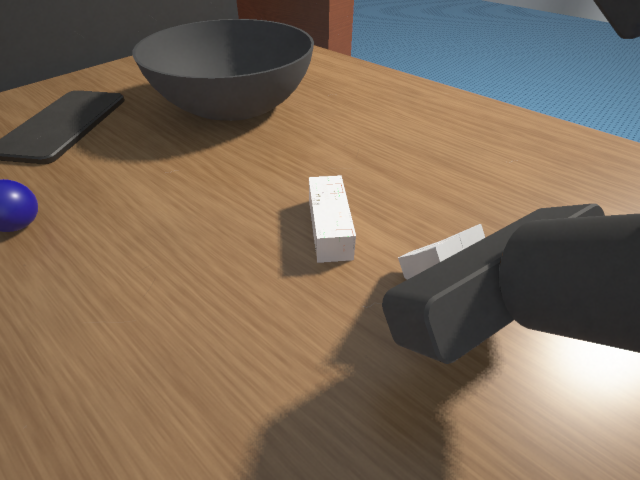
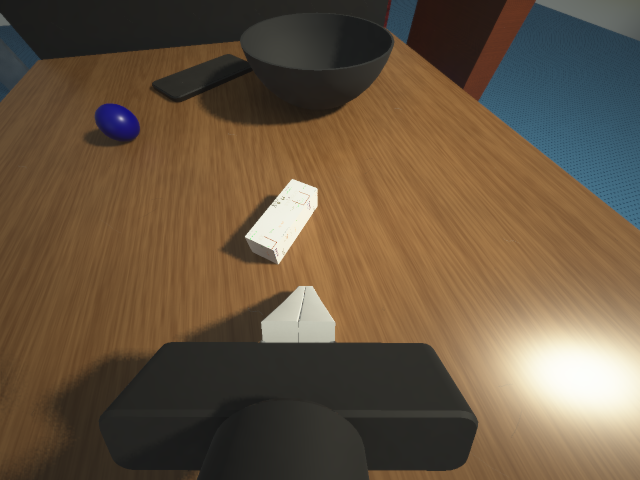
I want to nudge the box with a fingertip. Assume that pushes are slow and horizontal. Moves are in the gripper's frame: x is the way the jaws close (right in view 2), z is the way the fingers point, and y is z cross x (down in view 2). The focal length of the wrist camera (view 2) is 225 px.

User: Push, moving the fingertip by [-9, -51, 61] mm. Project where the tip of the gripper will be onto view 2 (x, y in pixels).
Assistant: [299, 212]

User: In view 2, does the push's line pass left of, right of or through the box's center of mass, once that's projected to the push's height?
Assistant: Right of it

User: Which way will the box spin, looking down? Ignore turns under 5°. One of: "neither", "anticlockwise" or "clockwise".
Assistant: anticlockwise
